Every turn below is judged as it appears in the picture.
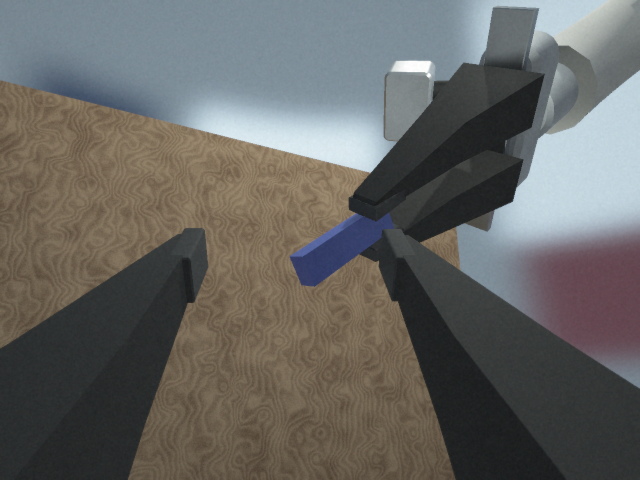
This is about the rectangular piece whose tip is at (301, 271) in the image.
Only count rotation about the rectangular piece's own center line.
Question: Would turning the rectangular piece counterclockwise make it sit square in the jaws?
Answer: no

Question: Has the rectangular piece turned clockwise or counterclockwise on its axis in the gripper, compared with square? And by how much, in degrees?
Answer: counterclockwise, 26 degrees
